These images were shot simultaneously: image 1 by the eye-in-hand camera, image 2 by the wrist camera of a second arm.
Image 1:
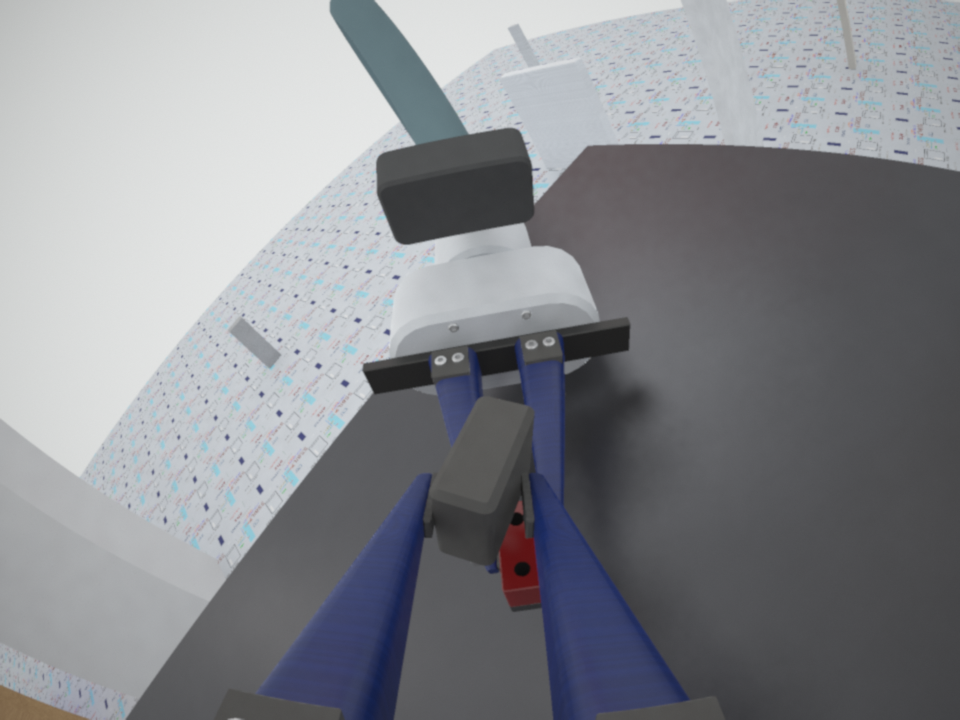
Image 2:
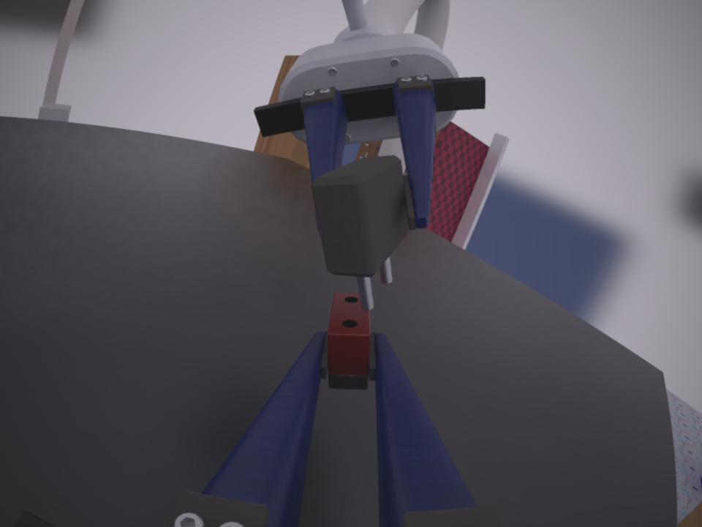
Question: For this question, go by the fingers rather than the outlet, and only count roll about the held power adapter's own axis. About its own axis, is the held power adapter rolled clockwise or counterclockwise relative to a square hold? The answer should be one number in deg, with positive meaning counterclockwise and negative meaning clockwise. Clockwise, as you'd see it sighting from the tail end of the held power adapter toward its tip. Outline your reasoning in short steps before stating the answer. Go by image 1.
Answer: Across its tip, its midline runs from (480, 535) to (492, 538)
Square in the fingers, that would run from (480, 536) to (493, 536)
So it's rolled about 19° clockwise
So: -19

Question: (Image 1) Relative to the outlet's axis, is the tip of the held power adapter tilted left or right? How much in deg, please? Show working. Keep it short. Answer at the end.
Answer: Tip at (486, 536)
30 mm back along its center line: (486, 483)
If it were straight, that would be at (468, 490)
The difference has a component of 18.7 px right
At about 3.62 px/mm, that's 18.7 / 3.62 = 5.2 mm
Its tail end leans asin(5.2 / 30) = 10° that way, so its tip points left
So: left, 10°

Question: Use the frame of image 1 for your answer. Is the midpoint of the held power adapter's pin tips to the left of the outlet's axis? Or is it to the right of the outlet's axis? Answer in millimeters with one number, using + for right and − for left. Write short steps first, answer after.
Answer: Tip at (486, 536), outlet at (519, 543)
Gap along the axis ≈ 7.3 mm
Pushed straight in, it lands at (490, 545)
Its miss has a component of 28.2 px left
Scale that way ≈ 2.98 px/mm
Offset = 28.2 / 2.98 = 9.5 mm
So: -9.5

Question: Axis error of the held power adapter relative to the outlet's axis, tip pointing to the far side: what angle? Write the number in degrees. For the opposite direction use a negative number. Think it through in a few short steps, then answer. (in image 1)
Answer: If it were straight, the held power adapter would be seen about 27° from end-on
It's seen about 30° from end-on
Its tail end leans 30 - 27 = 3° to the far side, so its tip points to the near side
So: -3

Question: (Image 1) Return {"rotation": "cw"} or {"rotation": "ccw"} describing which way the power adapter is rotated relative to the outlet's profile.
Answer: {"rotation": "cw"}
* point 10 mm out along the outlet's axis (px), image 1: (515, 530)
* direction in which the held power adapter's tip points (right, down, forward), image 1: [0.02, 0.77, 0.63]
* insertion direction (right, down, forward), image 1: [0.18, 0.71, 0.68]
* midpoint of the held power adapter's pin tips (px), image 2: (377, 294)
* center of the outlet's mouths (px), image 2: (350, 310)
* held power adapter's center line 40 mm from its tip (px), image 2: (362, 184)
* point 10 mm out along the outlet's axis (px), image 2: (351, 286)
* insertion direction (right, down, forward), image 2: [-0.02, 0.94, 0.35]
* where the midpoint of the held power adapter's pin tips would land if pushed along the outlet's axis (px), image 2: (376, 312)

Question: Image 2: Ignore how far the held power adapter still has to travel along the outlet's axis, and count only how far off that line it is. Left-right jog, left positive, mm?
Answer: 9.8 mm

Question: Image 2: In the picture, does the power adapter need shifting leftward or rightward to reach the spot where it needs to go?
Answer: It needs shifting leftward.
